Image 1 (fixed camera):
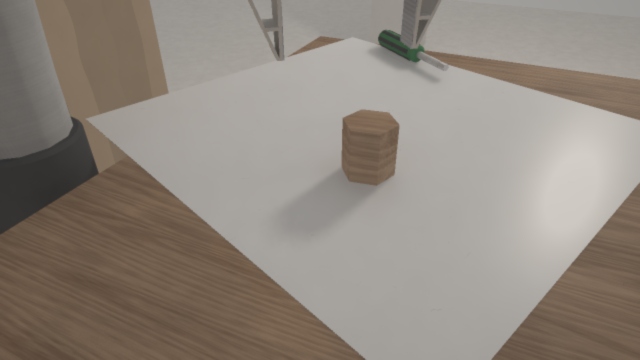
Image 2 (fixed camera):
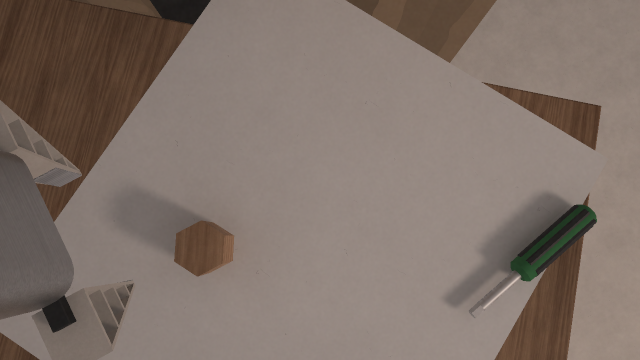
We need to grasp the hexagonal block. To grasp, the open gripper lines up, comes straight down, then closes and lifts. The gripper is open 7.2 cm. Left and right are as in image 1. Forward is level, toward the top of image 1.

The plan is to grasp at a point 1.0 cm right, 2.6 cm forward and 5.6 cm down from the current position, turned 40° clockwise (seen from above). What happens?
The fingers miss it, and close on air.
